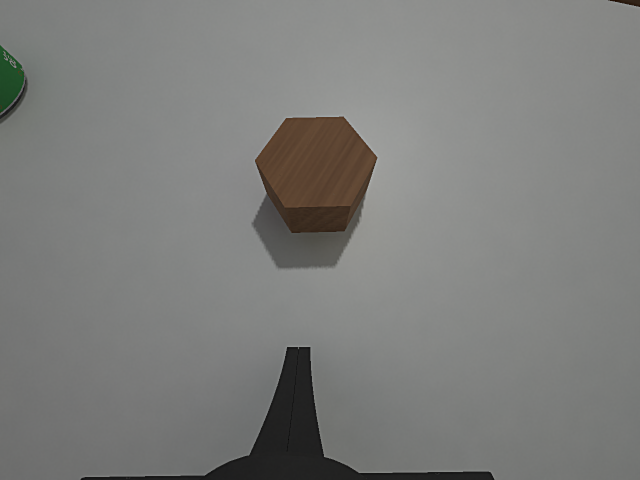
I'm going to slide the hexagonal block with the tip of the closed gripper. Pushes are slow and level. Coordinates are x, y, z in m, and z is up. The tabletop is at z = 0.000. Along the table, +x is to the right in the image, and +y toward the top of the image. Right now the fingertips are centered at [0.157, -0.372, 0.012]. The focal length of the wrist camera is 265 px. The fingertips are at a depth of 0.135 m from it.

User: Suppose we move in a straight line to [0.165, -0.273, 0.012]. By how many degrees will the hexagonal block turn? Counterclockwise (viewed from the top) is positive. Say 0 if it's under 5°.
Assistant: 0
